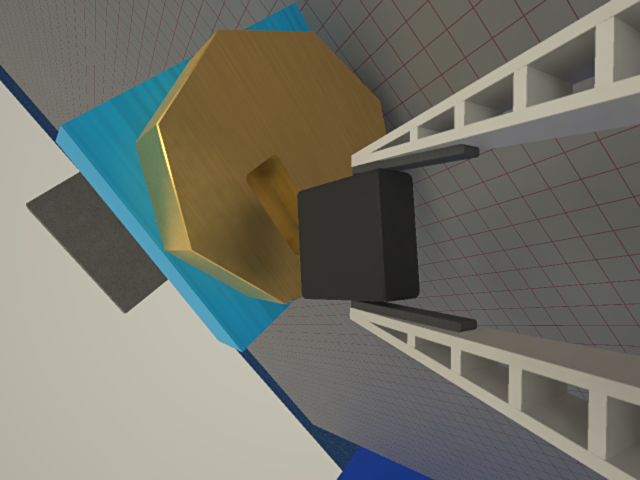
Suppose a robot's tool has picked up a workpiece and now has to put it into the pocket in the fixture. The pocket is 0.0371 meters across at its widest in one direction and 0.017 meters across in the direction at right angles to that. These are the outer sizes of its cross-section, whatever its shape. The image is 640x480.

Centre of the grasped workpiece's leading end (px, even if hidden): (316, 244)
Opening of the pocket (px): (287, 206)
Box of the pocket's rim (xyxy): [243, 152, 325, 258]
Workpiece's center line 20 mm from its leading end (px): (359, 239)
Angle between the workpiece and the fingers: 8°
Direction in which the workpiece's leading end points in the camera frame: [-0.63, 0.08, 0.77]
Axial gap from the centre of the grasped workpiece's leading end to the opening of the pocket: 20 mm
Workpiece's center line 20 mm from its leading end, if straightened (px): (355, 244)
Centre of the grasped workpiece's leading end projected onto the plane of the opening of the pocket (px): (285, 244)
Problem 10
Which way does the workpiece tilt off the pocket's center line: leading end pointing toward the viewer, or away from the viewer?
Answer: Toward
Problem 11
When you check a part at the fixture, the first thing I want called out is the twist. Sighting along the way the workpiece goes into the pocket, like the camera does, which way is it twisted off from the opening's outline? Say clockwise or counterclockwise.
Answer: clockwise
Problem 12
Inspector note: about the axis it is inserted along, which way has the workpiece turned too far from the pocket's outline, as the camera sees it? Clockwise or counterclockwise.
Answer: clockwise
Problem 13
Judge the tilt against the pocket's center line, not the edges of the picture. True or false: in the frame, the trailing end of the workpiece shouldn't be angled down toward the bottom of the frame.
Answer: False
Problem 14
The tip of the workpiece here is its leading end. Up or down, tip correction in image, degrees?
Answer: Up 4°
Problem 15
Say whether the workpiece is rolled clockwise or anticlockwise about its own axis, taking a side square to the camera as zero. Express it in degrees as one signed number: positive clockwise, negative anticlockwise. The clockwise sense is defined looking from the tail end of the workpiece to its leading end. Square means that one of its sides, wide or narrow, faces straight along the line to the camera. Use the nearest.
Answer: 5
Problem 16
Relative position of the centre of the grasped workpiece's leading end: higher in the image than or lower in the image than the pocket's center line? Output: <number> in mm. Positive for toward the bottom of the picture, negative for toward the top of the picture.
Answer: 14
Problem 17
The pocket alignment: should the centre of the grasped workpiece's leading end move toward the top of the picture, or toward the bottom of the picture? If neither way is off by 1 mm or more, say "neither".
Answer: Up
